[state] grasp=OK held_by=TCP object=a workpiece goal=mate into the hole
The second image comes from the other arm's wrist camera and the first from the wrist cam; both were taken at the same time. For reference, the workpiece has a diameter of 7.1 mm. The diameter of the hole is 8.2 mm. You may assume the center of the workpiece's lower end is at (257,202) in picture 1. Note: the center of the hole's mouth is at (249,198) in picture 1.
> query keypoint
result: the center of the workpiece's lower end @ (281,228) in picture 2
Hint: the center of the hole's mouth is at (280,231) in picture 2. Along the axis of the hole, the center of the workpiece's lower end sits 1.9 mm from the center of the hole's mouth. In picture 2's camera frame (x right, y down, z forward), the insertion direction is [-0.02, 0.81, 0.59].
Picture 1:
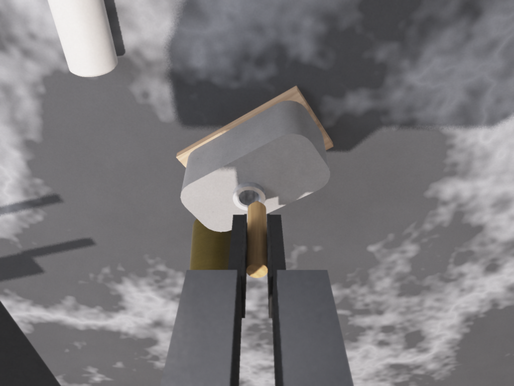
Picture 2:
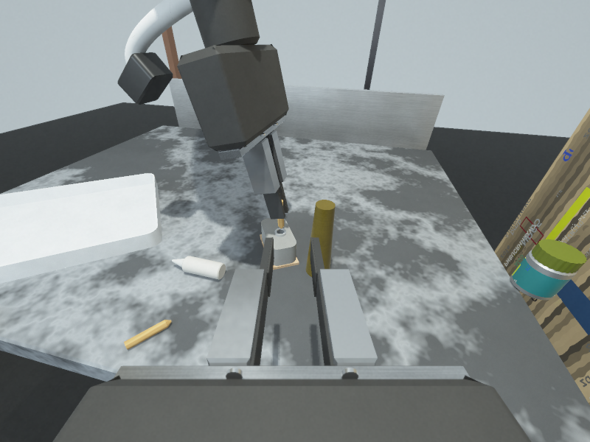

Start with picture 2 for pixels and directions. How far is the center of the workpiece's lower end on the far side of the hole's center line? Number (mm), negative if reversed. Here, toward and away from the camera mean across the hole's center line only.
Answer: 2.9
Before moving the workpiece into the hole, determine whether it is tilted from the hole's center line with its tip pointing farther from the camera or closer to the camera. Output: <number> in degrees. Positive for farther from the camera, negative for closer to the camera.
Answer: -0.9
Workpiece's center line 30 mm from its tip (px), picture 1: (257,258)
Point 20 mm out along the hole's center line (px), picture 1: (248,235)
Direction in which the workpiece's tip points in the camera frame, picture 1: [0.00, -0.62, 0.78]
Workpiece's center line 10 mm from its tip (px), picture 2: (280,221)
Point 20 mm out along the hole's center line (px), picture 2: (280,216)
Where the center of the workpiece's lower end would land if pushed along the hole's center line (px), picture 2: (281,229)
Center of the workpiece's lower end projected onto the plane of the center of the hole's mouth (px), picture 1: (257,198)
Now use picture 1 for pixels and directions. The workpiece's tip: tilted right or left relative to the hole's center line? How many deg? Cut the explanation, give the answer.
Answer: 0.0°
